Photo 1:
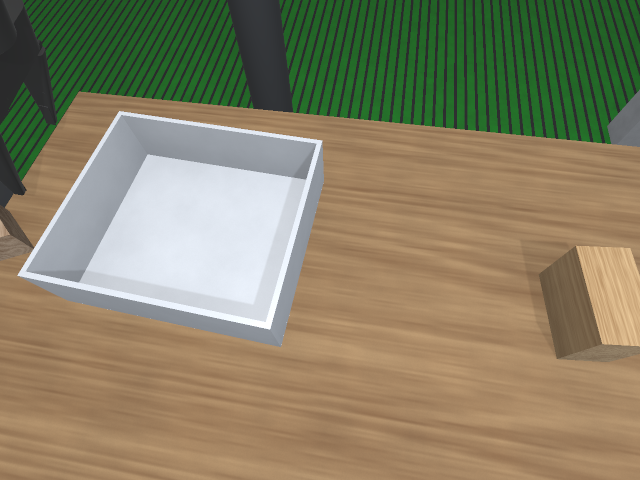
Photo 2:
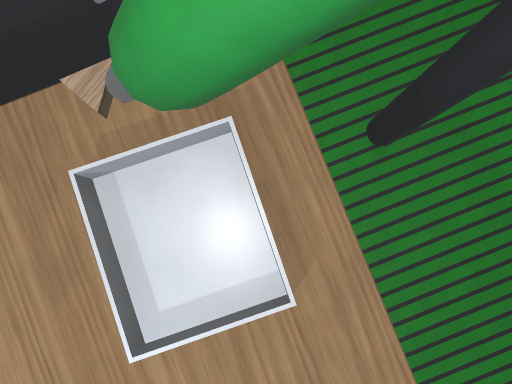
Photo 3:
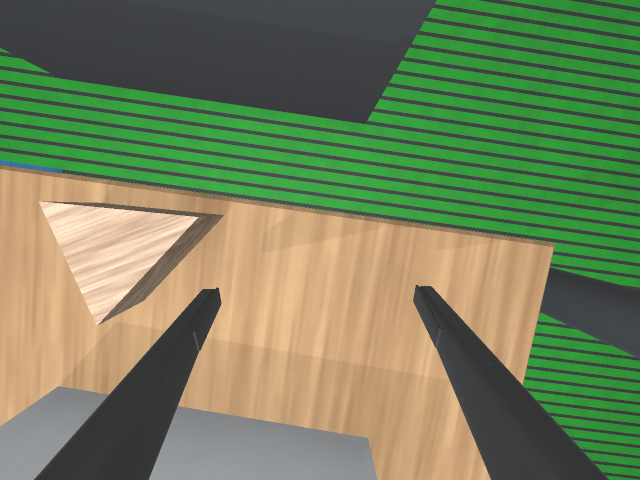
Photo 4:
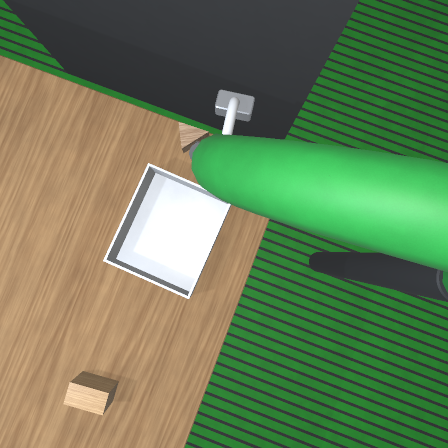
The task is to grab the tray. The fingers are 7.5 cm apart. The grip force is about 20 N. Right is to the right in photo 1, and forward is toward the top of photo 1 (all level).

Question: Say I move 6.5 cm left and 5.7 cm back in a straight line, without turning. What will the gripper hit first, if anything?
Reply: The triangular block
